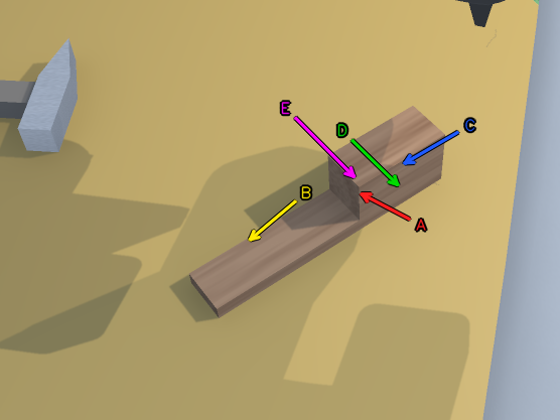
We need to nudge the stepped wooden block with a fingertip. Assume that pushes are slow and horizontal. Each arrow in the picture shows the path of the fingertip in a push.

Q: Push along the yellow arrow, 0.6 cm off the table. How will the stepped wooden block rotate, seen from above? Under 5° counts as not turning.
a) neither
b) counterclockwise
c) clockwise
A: a
